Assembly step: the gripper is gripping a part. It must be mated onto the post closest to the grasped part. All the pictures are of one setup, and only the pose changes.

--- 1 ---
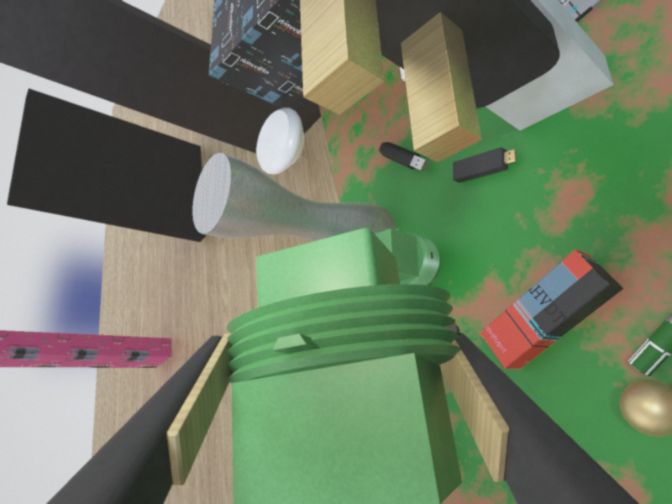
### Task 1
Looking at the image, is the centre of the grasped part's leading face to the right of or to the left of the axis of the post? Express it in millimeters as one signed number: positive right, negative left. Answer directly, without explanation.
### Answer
-6.6
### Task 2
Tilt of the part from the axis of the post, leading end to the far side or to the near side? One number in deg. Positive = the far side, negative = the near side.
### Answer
4
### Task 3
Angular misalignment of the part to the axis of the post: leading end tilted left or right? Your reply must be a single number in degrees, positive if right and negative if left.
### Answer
-3
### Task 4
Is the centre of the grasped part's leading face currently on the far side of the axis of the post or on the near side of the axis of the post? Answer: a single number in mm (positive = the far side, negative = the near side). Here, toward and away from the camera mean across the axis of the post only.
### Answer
-6.1

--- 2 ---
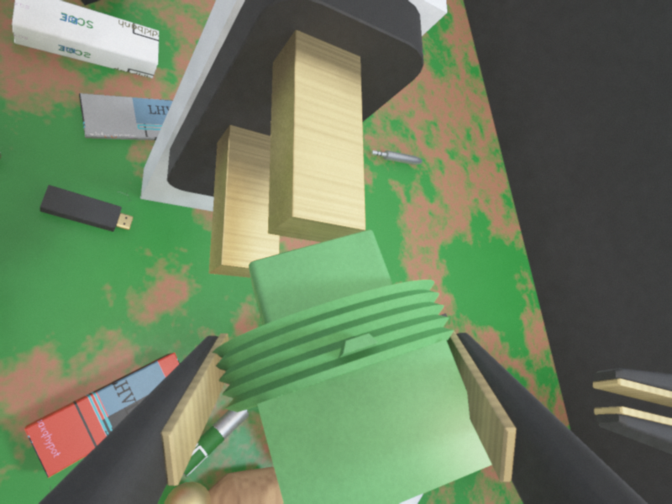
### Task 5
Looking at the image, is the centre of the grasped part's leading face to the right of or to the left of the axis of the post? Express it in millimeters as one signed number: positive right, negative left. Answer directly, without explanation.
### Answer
-1.8
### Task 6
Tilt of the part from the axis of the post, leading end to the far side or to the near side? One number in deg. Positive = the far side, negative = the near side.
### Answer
3
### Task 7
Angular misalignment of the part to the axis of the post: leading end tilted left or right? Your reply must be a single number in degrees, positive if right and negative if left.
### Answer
-18
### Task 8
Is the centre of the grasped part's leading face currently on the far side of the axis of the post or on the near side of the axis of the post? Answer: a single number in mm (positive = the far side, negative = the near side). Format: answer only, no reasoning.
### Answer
-1.1

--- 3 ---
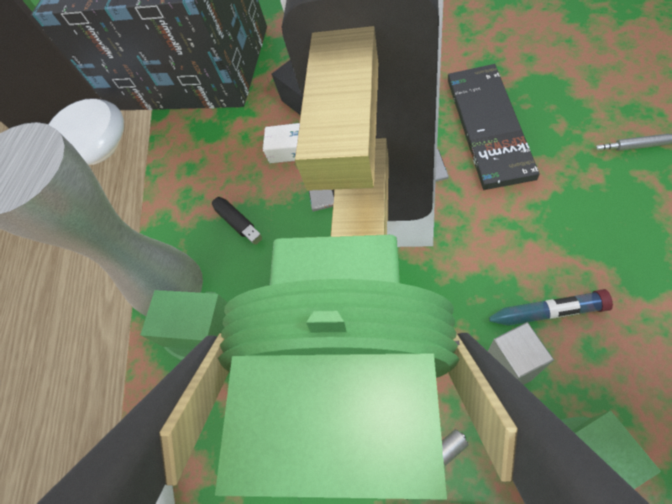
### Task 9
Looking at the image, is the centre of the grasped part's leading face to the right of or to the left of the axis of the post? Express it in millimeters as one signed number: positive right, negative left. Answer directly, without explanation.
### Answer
2.5
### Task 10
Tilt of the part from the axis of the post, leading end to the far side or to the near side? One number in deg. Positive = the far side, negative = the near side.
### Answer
2
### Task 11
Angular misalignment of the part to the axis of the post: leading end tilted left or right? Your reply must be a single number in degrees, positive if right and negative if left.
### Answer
-3
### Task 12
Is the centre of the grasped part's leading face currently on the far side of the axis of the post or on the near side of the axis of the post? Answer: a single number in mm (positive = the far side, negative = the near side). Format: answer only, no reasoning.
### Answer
-0.6

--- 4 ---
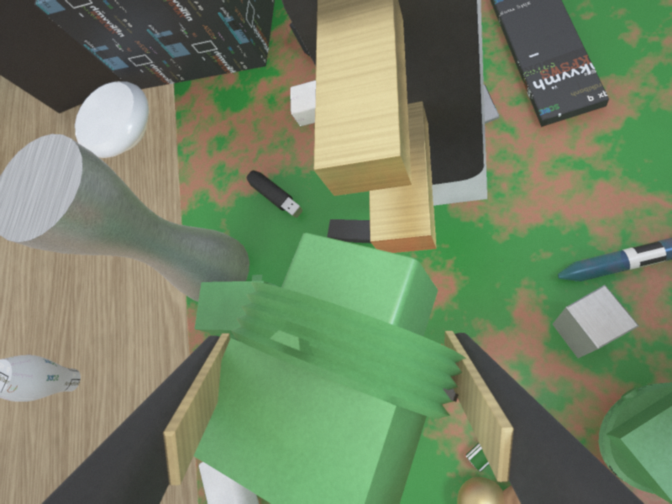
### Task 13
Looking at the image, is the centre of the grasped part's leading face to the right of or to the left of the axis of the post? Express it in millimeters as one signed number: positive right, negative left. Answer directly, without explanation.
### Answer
1.6
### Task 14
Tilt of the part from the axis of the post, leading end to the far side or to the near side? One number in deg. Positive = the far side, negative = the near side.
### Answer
-3
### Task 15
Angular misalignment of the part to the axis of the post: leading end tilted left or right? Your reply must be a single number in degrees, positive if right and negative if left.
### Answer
20
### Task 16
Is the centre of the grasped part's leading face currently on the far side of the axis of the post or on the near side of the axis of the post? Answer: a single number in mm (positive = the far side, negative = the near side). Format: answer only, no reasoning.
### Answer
7.7

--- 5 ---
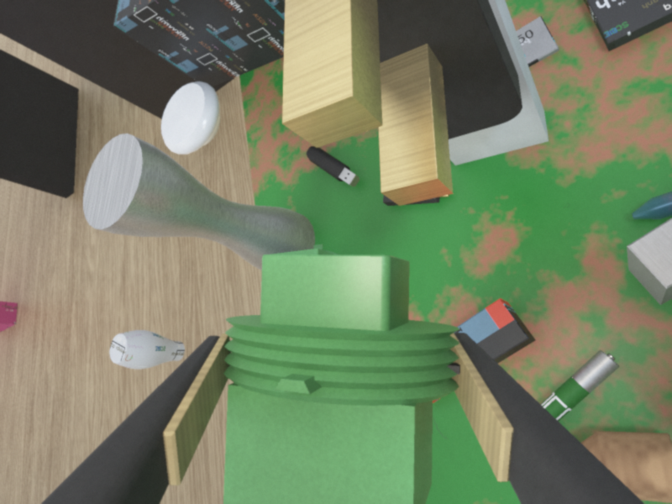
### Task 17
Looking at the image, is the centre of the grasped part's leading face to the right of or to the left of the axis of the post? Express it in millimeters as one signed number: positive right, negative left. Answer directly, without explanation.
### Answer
1.3
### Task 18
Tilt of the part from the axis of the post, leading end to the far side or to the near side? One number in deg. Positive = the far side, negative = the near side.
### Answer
-12
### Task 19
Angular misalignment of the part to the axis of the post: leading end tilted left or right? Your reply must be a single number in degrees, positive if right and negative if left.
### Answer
2
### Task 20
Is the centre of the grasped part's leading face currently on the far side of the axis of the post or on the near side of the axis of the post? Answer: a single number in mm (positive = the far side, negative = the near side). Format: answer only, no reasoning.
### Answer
2.9

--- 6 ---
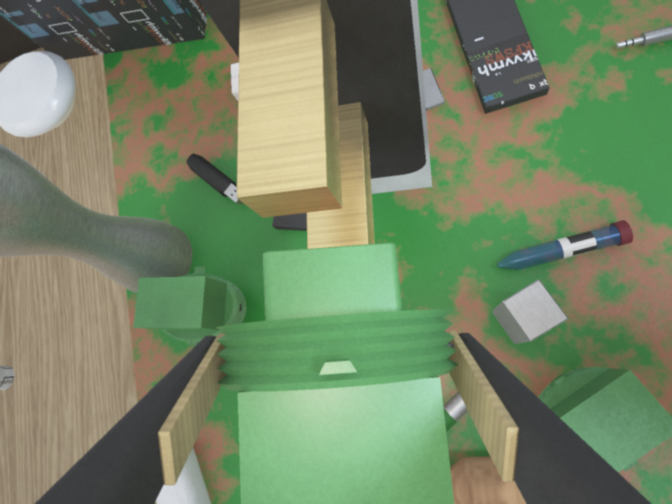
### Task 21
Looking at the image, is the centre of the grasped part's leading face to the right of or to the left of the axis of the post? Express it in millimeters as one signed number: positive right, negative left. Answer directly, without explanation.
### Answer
8.5
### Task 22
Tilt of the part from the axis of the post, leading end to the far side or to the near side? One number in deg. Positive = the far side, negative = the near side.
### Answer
-2
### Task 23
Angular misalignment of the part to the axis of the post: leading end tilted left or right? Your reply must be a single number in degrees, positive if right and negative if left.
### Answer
-2
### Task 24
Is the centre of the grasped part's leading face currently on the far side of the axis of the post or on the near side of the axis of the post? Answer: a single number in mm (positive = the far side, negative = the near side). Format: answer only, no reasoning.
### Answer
8.4

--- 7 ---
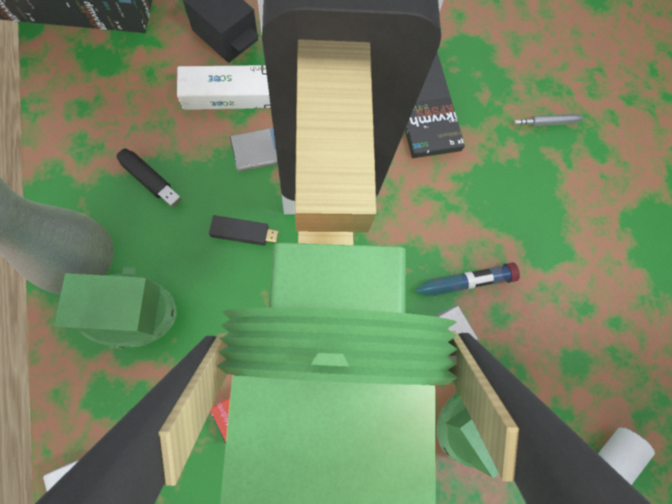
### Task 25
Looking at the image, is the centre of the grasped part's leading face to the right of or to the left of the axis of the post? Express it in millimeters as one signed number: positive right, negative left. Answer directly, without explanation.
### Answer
1.6
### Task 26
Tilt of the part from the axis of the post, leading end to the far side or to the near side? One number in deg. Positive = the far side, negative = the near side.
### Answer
-2
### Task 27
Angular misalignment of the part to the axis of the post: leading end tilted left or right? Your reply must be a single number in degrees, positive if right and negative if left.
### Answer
3
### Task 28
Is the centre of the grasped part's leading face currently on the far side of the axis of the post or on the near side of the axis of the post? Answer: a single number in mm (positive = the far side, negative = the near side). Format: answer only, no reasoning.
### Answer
-6.9

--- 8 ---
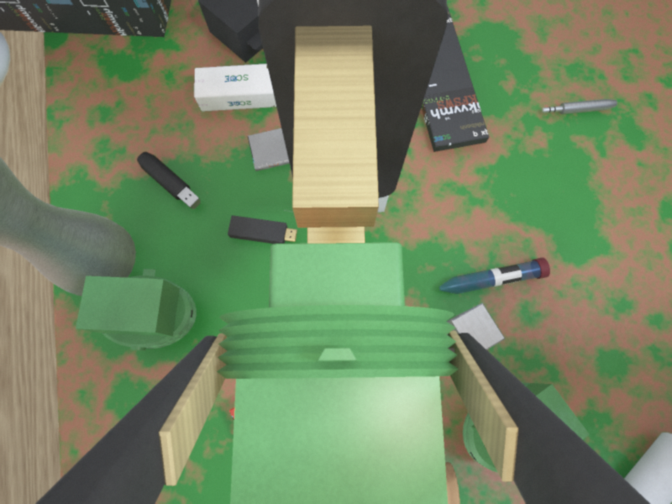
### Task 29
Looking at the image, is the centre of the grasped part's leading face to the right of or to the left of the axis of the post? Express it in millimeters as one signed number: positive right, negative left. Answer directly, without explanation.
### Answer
0.0
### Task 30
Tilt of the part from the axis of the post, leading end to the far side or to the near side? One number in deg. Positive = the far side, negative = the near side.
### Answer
0
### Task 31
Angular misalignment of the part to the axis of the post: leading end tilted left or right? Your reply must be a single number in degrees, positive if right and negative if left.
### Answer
0
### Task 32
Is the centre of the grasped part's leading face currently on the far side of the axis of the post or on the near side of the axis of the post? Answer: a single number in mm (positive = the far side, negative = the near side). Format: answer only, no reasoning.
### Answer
0.0
